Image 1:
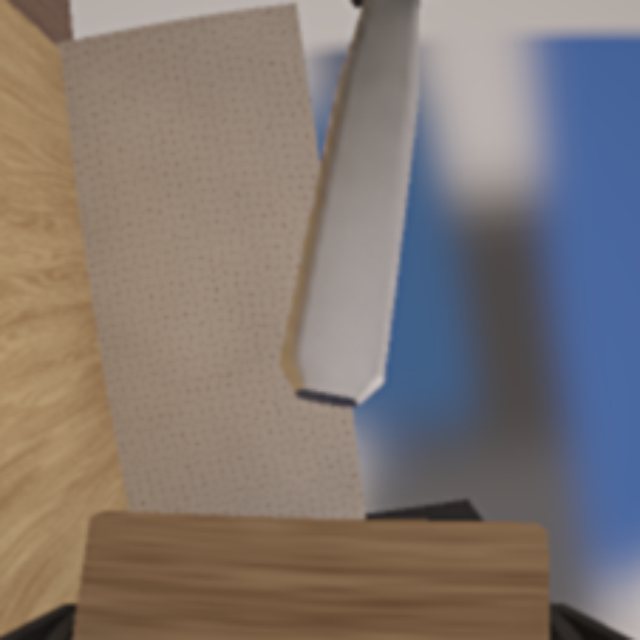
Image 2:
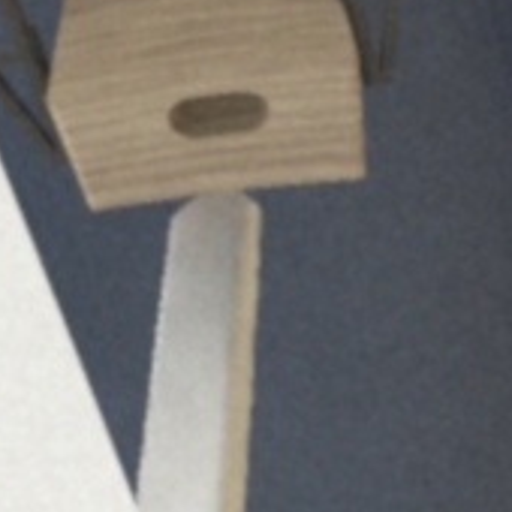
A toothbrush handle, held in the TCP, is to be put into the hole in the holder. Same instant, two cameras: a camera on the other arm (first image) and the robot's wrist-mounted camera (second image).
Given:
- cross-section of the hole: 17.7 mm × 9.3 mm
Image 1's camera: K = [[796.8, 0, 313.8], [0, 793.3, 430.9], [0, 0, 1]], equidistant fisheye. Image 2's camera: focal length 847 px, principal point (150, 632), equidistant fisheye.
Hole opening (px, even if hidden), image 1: (304, 534)
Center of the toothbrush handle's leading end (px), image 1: (326, 398)
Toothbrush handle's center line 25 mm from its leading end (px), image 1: (351, 249)
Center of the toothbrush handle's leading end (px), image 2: (217, 200)
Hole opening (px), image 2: (218, 115)
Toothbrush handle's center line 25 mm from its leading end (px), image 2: (206, 319)
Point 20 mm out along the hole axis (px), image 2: (223, 188)
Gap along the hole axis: 20 mm
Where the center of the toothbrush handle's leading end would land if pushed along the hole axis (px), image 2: (213, 127)
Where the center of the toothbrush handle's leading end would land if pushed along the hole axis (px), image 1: (317, 540)
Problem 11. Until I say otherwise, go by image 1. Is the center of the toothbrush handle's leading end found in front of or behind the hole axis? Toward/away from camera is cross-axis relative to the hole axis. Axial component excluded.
Behind
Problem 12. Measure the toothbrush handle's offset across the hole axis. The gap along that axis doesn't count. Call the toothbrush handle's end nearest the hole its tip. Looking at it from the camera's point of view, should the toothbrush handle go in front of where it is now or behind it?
front
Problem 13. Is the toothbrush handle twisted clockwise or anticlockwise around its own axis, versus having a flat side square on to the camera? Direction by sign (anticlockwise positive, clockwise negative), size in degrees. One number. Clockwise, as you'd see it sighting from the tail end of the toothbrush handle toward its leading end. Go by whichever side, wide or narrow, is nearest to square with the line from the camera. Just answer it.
2.5
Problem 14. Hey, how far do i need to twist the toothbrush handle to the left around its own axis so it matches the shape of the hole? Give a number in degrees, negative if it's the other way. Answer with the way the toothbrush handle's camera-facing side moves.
11.7
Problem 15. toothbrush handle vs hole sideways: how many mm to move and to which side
2 mm, left
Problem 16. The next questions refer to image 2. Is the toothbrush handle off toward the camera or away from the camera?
away from the camera
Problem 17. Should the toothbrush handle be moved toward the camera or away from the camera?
toward the camera
